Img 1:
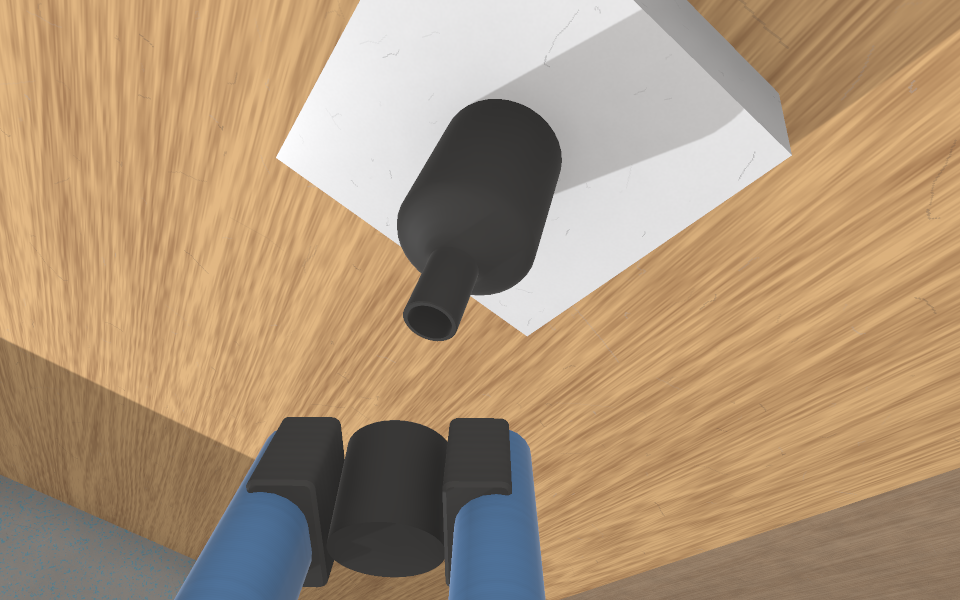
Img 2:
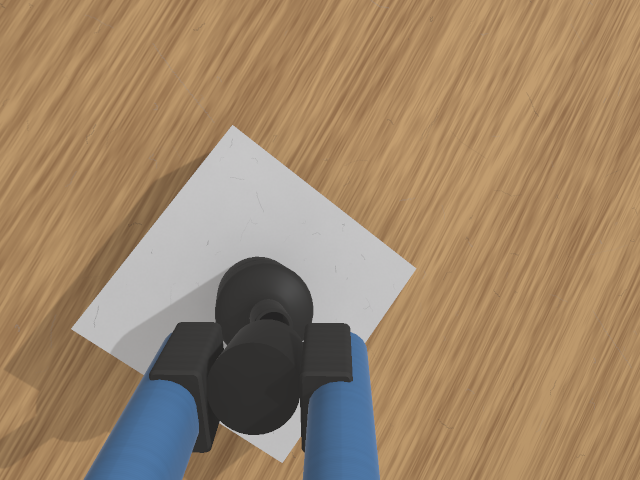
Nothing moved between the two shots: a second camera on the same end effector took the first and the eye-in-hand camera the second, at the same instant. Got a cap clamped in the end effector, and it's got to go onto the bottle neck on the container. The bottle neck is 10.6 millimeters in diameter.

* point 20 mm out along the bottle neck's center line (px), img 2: [282, 347]
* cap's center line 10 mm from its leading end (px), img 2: [259, 376]
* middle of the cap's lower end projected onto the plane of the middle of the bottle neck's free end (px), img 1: [449, 325]
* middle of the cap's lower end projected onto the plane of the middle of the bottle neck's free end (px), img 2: [258, 329]
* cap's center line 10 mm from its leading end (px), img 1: [391, 511]
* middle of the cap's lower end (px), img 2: [267, 357]
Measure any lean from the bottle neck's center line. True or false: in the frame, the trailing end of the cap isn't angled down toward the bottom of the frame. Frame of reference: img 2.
False
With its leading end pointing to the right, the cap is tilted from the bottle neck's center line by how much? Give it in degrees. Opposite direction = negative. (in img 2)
+14
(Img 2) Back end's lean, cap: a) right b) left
b
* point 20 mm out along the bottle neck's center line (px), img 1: [391, 410]
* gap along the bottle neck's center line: 26.6 mm
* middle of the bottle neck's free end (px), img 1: [429, 322]
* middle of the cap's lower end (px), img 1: [400, 450]
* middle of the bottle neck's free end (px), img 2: [273, 328]
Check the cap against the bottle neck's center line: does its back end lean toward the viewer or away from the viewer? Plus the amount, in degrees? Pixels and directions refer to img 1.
7° toward
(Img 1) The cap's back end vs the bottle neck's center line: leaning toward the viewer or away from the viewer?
toward
